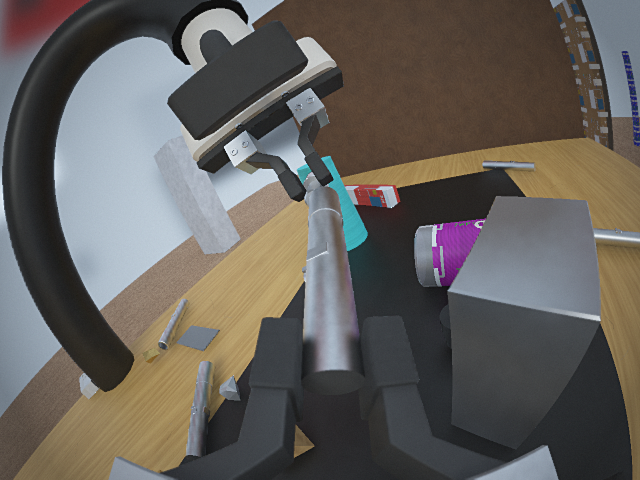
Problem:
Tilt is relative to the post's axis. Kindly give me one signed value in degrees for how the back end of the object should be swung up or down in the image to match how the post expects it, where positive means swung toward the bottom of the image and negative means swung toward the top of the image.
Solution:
-15°

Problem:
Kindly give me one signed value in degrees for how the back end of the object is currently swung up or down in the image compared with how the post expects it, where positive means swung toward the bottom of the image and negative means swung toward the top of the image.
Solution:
+15°

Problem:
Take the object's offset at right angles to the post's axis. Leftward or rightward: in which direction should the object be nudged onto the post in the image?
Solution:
Leftward
